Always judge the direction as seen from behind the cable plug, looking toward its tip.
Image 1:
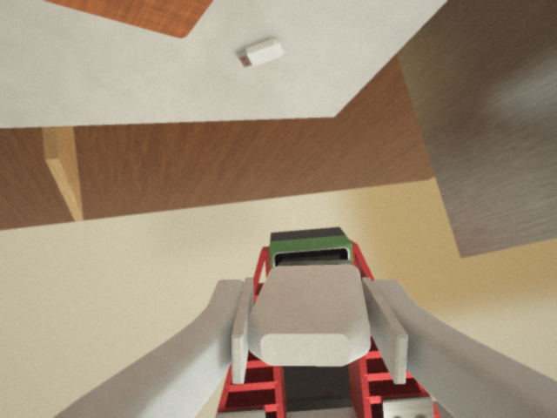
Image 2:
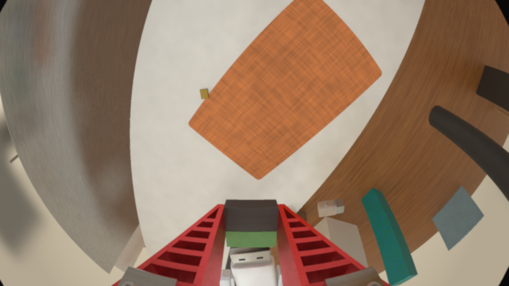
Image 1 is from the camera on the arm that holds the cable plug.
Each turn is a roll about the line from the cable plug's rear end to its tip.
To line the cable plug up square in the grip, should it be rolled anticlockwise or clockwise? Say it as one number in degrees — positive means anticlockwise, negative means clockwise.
-4.3

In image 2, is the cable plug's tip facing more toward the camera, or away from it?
toward
